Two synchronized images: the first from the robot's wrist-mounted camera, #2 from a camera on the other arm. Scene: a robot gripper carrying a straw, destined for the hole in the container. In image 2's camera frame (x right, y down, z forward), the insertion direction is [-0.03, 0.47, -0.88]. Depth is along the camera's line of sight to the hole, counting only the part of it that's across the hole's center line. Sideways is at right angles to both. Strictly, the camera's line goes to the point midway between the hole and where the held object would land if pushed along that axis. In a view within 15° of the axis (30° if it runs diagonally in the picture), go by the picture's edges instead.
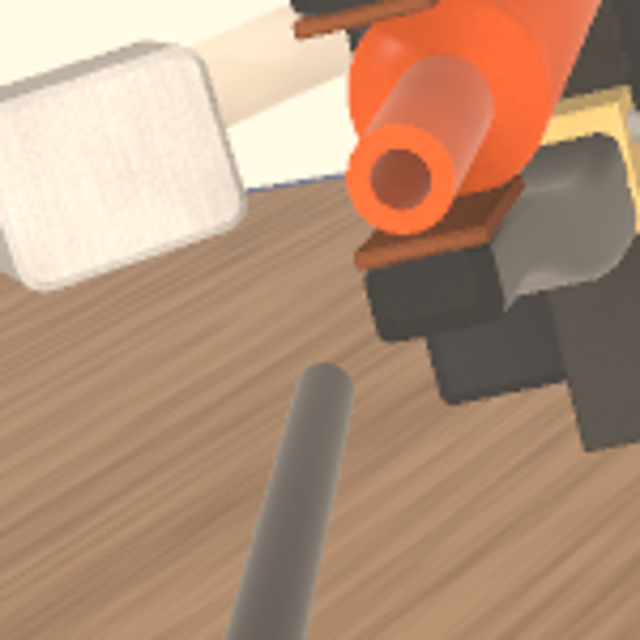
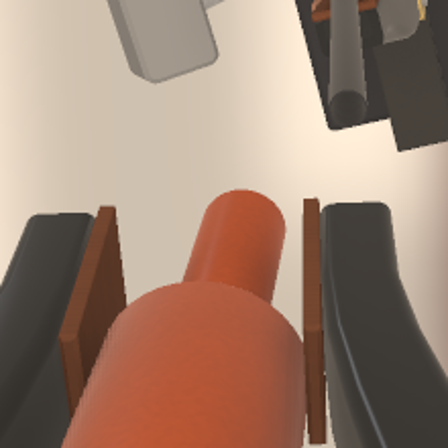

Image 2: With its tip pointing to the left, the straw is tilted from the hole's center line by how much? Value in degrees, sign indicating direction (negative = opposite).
-1

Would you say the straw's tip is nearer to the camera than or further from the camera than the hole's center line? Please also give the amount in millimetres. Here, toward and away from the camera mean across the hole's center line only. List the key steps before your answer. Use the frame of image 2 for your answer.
Tip at [348, 108], hole at [244, 227]
Gap along the axis ≈ 22.9 mm
Pushed straight in, it lands at [339, 175]
Its miss has a component of 70.0 px nearer to the camera
Scale that way ≈ 7.54 px/mm
Offset = 70.0 / 7.54 = 9.3 mm
Answer: Nearer, 9.3 mm

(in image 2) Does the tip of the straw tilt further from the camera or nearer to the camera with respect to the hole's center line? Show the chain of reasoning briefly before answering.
Tip at [348, 108]
50 mm back along its center line: [345, 42]
If it were straight, that would be at [361, 3]
The difference has a component of 40.6 px further from the camera
At about 5.85 px/mm, that's 40.6 / 5.85 = 6.9 mm
Its rear end leans asin(6.9 / 50) = 8° that way, so its tip points nearer to the camera
Answer: Nearer

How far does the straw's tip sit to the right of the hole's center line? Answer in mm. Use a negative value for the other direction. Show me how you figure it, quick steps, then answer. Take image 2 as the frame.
Tip at [348, 108], hole at [244, 227]
Gap along the axis ≈ 22.9 mm
Pushed straight in, it lands at [339, 175]
Its miss has a component of 83.4 px to the right
Scale that way ≈ 8.34 px/mm
Offset = 83.4 / 8.34 = 10.0 mm
Answer: 10.0
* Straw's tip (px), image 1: [325, 392]
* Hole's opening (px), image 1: [400, 179]
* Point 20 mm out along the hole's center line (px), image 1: [367, 236]
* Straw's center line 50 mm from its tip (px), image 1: [286, 551]
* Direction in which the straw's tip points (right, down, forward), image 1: [-0.02, -0.36, 0.93]
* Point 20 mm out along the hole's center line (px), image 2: [260, 164]
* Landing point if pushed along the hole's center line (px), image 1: [365, 316]

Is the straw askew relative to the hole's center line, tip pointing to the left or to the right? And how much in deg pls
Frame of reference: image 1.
Left, 3°

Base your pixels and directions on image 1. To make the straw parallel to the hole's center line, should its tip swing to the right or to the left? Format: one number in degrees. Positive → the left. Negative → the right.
-3
